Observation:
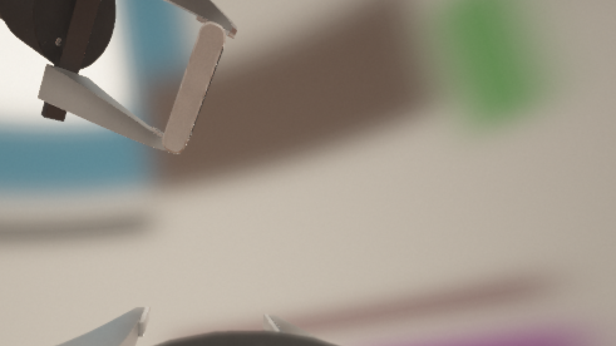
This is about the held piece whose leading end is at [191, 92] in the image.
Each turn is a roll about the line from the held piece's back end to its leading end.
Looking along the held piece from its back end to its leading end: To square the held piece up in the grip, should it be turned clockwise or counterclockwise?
counterclockwise
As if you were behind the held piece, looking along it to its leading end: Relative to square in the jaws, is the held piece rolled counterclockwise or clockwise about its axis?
clockwise
